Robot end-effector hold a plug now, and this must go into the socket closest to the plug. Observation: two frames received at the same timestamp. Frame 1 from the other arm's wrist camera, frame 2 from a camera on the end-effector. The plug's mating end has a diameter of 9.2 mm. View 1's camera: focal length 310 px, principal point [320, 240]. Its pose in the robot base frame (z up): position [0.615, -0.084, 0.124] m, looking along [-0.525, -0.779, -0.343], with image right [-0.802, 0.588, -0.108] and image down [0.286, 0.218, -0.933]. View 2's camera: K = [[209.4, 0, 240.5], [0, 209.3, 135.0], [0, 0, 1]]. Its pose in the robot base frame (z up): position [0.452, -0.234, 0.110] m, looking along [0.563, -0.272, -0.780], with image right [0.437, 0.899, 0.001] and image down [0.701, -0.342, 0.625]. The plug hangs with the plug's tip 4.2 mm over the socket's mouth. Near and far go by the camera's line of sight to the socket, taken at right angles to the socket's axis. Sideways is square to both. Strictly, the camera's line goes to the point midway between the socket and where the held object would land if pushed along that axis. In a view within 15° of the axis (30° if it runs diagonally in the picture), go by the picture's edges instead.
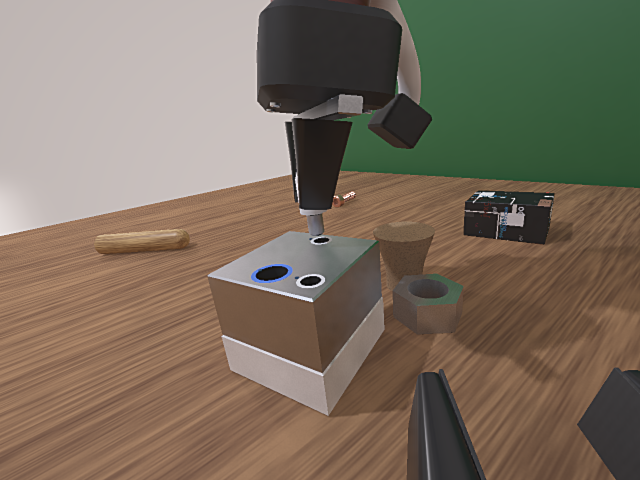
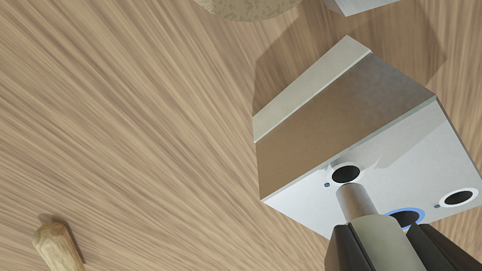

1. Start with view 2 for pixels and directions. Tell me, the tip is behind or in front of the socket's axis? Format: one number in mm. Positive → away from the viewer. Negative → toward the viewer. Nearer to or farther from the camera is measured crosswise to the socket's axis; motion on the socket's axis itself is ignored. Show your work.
View 2: tip at [348, 188], socket at [345, 174]
View 1: tip at [317, 234], socket at [321, 240]
Let g be the gap along the axis, d the offset away from view 2's camera, and s the offset to the right in view 2
s ≈ -1.2 mm
In view 2 it looks 4.4 mm out along the axis: 0.81 g + 0.58 d + 0.01 s = 4.4
In view 1 it looks 3.9 mm out along the axis: 0.94 g - 0.23 d - 0.26 s = 3.9
Solving: g = 4.2 mm, d = 1.7 mm
Final answer: 1.7
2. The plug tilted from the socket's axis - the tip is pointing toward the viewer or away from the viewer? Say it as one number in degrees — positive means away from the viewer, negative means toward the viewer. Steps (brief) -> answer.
If it were straight, the plug would be seen about 57° from end-on
It's seen about 58° from end-on
Its tail end leans 58 - 57 = 1° away from the viewer, so its tip points toward the viewer
Final answer: -1
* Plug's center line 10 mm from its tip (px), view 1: [314, 217]
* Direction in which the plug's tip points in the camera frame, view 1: [0.13, 0.93, 0.34]
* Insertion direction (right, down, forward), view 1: [0.11, 0.93, 0.34]
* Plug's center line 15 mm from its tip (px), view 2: [368, 232]
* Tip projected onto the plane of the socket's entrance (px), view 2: [343, 178]
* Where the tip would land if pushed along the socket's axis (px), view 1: [317, 241]
